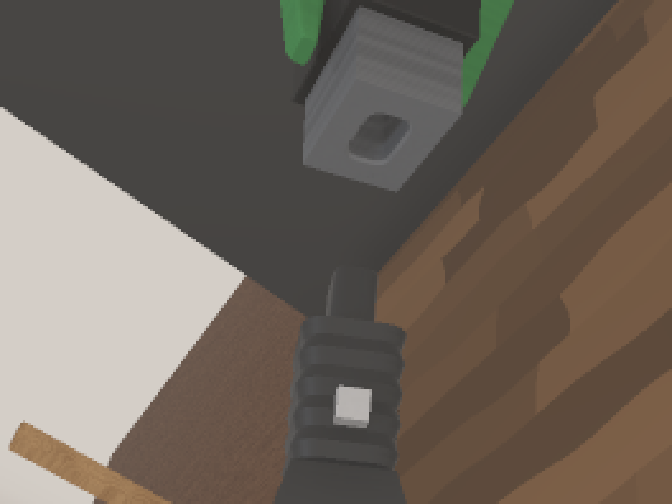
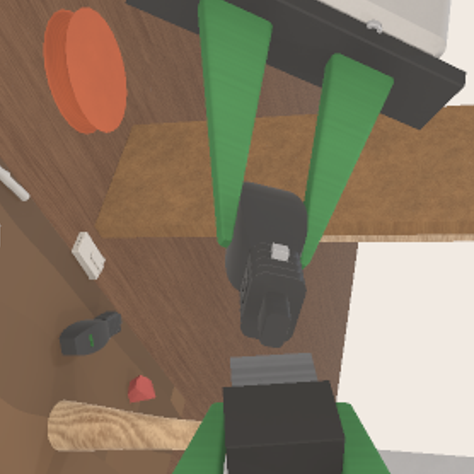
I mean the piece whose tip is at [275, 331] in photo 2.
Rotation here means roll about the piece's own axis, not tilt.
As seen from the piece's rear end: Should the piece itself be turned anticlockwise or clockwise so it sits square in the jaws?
anticlockwise
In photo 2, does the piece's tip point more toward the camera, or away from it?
toward
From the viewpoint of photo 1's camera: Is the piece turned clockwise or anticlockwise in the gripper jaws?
clockwise
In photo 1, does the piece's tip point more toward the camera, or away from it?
away
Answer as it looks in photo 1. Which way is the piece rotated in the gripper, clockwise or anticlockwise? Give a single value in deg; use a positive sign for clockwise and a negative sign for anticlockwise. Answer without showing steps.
8
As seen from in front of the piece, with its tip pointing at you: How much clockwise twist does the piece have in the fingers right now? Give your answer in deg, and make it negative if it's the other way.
-8
